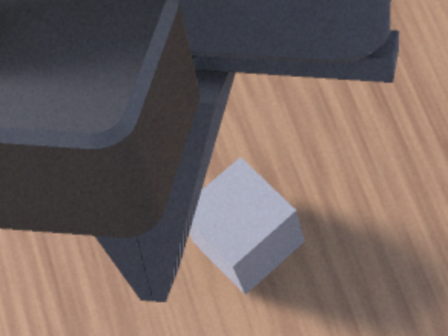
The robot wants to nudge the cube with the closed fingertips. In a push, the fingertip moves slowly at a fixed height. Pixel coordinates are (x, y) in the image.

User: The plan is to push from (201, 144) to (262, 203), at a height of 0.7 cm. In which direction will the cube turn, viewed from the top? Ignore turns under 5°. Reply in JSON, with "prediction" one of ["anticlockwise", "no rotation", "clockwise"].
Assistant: {"prediction": "clockwise"}
